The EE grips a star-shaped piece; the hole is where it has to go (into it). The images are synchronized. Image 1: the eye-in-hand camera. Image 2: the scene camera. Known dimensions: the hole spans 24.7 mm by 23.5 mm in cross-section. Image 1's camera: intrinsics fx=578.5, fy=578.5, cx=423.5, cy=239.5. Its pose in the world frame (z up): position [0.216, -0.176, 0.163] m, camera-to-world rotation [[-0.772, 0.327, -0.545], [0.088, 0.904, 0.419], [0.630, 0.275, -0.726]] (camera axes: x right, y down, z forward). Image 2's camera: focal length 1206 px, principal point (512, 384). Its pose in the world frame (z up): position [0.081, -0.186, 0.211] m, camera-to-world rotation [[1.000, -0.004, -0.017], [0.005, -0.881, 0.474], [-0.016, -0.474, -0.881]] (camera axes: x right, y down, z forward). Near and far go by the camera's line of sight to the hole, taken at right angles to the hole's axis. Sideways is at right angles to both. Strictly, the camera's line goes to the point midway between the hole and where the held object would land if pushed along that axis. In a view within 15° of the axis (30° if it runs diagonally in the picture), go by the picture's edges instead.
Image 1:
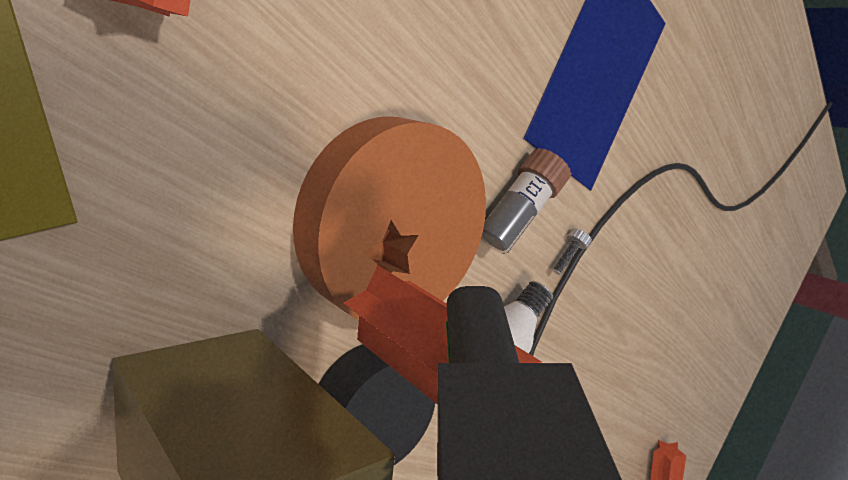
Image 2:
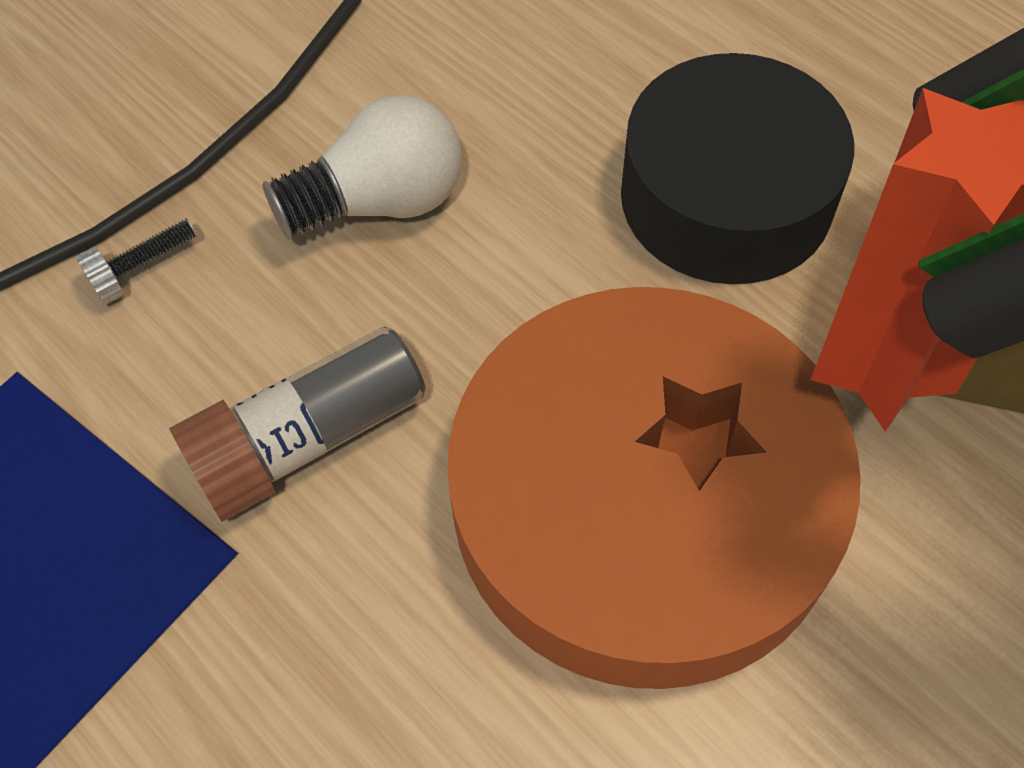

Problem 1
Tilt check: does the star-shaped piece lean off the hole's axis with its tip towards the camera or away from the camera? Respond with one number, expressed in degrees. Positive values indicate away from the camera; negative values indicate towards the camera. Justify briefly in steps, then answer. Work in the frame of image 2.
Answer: If it were straight, the star-shaped piece would be seen about 33° from end-on
It's seen about 36° from end-on
Its back end leans 36 - 33 = 3° away from the camera, so its tip points towards the camera
Answer: -3
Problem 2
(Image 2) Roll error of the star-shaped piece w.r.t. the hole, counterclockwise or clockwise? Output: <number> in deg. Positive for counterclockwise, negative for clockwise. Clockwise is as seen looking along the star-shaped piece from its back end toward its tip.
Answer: -1
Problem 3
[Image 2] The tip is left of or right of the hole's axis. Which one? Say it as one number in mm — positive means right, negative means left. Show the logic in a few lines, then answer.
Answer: Tip at (882, 366), hole at (701, 427)
Gap along the axis ≈ 28.8 mm
Pushed straight in, it lands at (843, 441)
Its miss has a component of 137.2 px right
Scale that way ≈ 5.44 px/mm
Offset = 137.2 / 5.44 = 25.2 mm
Answer: 25.2
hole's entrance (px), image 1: (392, 253)
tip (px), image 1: (377, 302)
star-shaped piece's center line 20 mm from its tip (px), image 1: (419, 331)
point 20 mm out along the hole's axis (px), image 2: (715, 377)
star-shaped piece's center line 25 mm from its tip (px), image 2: (924, 277)
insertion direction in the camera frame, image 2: [0.02, 0.47, 0.88]
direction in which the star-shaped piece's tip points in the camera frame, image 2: [0.01, 0.52, 0.86]
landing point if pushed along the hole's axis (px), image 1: (328, 272)
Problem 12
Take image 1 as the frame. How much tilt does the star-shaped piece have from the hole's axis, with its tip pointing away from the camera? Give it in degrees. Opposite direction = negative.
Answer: -2
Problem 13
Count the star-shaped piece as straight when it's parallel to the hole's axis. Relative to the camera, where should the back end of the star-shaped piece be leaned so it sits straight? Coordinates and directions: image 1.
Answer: Toward the camera
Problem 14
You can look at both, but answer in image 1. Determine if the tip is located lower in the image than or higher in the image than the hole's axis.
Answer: lower
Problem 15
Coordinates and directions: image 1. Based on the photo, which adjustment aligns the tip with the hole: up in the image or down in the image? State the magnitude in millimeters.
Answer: 16.4 mm up
